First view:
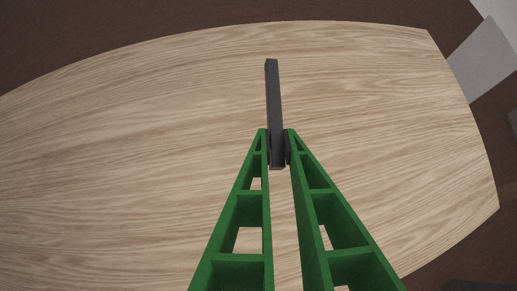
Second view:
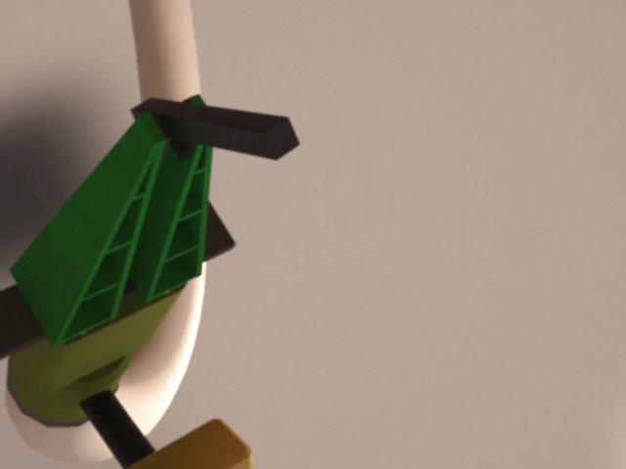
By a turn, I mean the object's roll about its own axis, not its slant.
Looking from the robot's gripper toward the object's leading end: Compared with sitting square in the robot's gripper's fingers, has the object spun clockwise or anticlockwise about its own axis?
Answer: clockwise
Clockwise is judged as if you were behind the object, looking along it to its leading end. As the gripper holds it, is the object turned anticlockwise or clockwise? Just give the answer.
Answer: clockwise
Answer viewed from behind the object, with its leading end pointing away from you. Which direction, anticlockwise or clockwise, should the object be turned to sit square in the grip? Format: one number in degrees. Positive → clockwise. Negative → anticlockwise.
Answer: -11
